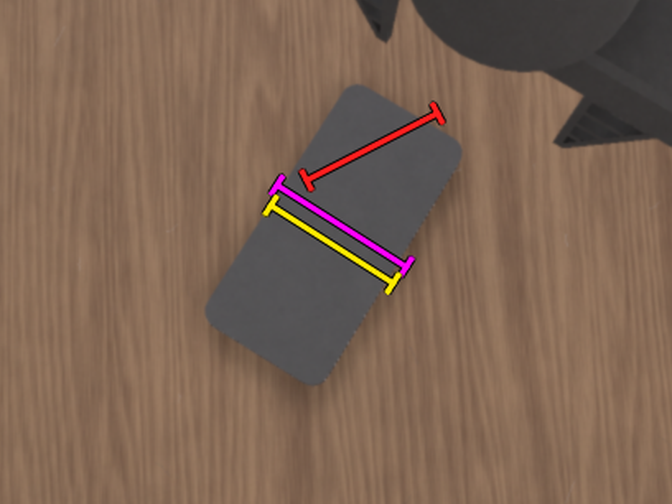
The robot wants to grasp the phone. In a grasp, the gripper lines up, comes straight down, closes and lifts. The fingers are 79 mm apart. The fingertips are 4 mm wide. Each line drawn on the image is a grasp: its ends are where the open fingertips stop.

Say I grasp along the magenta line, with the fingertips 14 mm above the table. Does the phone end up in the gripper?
No.
